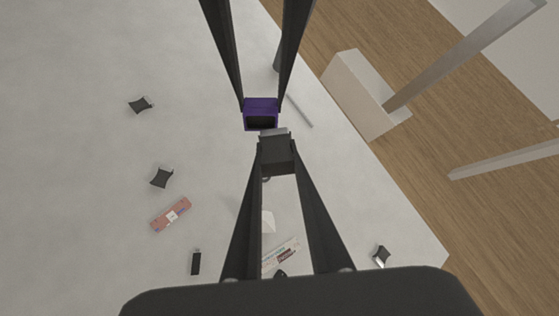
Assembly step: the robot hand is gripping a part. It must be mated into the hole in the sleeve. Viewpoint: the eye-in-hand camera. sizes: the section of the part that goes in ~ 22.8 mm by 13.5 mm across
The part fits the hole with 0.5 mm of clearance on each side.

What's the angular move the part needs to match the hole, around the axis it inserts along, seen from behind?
8 degrees clockwise
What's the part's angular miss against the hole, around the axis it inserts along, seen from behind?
8 degrees counterclockwise
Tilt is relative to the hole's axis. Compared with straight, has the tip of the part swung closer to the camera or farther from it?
farther
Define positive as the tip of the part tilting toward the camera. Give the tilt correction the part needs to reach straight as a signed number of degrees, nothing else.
12
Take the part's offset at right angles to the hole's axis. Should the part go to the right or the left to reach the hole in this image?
The left
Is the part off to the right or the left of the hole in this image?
The right
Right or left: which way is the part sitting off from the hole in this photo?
right
